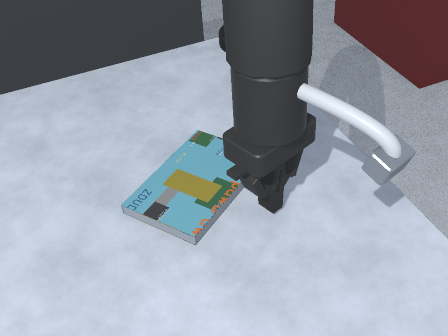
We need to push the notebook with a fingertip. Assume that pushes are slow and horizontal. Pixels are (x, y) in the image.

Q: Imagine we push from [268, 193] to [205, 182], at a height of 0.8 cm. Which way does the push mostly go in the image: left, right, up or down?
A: left

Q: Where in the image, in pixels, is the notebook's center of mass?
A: [196, 182]

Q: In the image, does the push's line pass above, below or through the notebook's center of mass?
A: Through it

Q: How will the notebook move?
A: It slides along with almost no turn.
